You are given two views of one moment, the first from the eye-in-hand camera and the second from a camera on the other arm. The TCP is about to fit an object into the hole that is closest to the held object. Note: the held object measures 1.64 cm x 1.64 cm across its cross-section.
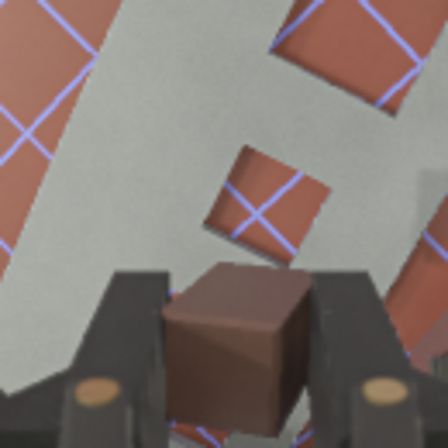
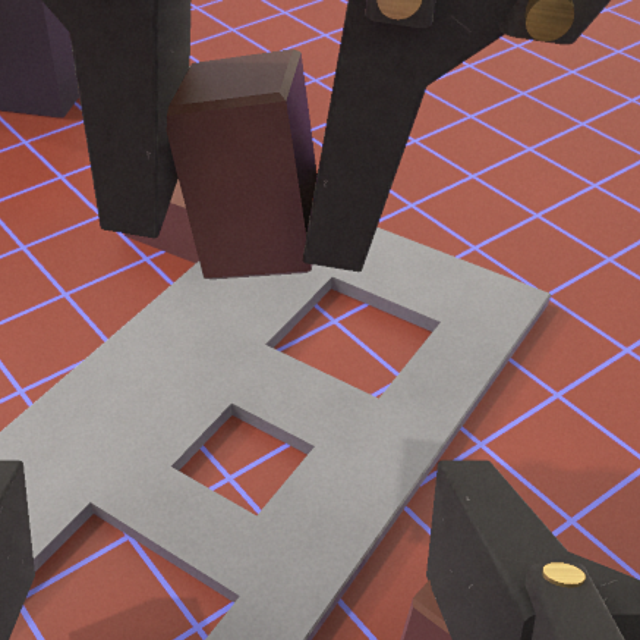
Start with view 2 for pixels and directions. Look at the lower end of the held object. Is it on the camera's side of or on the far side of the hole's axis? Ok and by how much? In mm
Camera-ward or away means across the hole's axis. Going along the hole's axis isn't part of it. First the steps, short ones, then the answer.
View 2: tip at (265, 249), hole at (243, 456)
View 1: tip at (269, 314), hole at (266, 208)
Let g be the gap along the axis, d the offset away from view 2's camera, and s the offset to the right in view 2
s ≈ 3.9 mm
In view 2 it looks 32.1 mm out along the axis: 0.63 g + 0.78 d - 0.01 s = 32.1
In view 1 it looks 16.2 mm out along the axis: 0.31 g - 0.89 d - 0.33 s = 16.2
Solving: g = 52.6 mm, d = -1.3 mm
Answer: Camera's side, 1.3 mm

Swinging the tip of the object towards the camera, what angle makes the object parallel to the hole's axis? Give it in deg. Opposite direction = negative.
-7

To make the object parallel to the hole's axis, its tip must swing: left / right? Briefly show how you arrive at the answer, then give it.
Tip at (265, 249)
20 mm back along its center line: (242, 125)
If it were straight, that would be at (267, 131)
The difference has a component of 25.1 px left
At about 7.2 px/mm, that's 25.1 / 7.2 = 3.5 mm
Its tail end leans asin(3.5 / 20) = 10° that way, so its tip points right
Answer: Left

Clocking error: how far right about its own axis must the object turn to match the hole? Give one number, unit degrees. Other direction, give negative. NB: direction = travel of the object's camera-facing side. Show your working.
Across its tip, its midline runs from (220, 253) to (312, 246)
Matched to the hole, that would run from (228, 242) to (304, 258)
So it's rolled about 26° right
Answer: -26
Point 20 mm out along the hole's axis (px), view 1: (259, 239)
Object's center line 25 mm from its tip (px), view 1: (221, 372)
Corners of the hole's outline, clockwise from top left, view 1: (244, 143), (334, 189), (287, 271), (200, 228)
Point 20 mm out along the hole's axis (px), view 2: (242, 389)
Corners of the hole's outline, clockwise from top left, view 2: (231, 403), (314, 446), (256, 515), (170, 466)
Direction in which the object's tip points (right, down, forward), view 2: [0.19, 0.72, 0.67]
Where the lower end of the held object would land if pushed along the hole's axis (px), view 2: (262, 461)
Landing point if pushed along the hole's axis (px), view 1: (285, 213)
